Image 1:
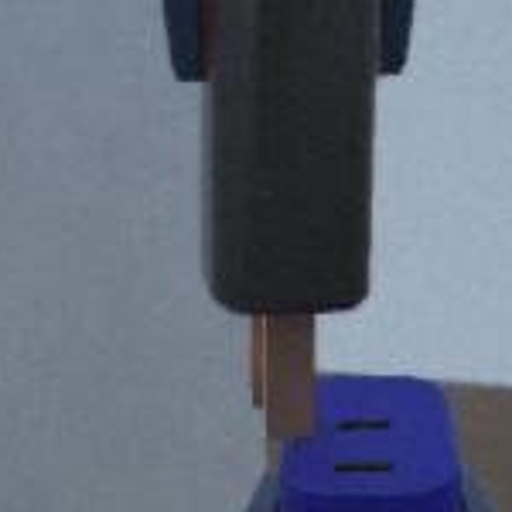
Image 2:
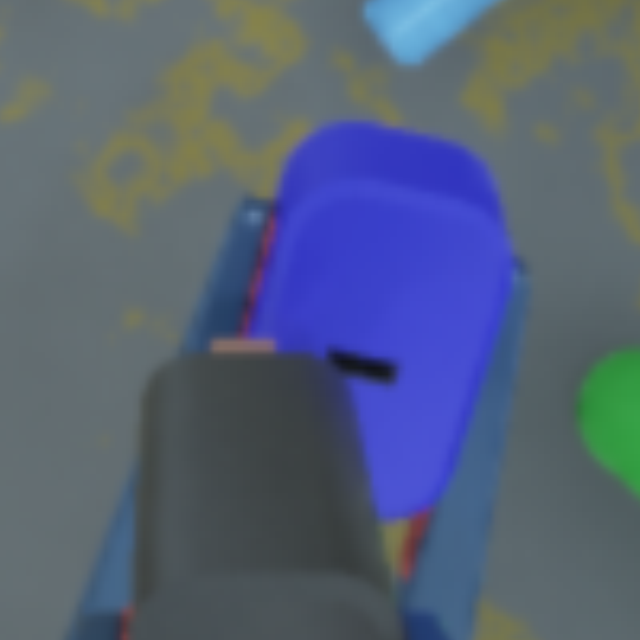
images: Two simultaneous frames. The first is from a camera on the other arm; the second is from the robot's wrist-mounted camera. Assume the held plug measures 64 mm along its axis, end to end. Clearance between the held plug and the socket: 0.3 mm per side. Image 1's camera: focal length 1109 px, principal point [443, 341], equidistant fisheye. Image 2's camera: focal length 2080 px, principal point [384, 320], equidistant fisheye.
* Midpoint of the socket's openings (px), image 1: [363, 444]
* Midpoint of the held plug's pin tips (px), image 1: [281, 421]
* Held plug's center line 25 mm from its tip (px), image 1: [281, 235]
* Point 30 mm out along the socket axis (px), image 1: [360, 225]
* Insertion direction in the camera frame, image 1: [-0.01, 0.94, 0.35]
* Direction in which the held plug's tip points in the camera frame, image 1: [-0.04, 0.96, 0.27]
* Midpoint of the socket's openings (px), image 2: [345, 422]
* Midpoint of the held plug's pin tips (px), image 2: [242, 405]
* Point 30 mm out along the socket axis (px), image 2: [352, 572]
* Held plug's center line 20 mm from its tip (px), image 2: [248, 488]
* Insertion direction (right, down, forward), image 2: [-0.04, -0.40, 0.91]
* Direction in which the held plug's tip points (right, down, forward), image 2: [-0.09, -0.34, 0.94]
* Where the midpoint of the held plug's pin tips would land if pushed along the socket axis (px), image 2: [243, 392]
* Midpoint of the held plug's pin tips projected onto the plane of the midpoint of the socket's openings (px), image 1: [282, 443]
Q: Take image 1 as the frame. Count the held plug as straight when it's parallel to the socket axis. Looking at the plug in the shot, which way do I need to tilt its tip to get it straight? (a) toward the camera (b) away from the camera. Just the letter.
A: b
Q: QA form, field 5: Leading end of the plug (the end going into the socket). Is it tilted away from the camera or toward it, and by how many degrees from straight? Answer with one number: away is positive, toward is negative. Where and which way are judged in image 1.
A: -4°
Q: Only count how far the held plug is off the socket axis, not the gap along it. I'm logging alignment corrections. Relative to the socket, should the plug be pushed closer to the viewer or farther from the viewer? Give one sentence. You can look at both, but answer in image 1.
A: It should be pushed closer to the viewer.
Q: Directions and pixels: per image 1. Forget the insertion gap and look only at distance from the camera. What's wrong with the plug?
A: Too far from the camera.
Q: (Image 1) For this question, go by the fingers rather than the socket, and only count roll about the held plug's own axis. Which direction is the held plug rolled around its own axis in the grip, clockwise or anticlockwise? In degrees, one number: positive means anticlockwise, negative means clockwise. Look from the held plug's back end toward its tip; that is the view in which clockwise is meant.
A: 0
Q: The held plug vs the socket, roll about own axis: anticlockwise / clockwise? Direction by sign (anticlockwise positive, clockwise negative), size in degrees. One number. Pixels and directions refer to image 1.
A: 13
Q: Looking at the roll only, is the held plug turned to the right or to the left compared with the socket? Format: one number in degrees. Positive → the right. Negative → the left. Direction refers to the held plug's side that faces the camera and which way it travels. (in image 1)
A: 13
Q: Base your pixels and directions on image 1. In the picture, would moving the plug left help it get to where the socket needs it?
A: No
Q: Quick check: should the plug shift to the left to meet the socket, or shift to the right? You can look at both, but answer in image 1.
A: It should shift to the right.
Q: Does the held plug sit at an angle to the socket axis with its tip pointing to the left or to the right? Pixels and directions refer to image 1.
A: Left
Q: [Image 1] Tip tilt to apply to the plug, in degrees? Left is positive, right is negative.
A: -2°
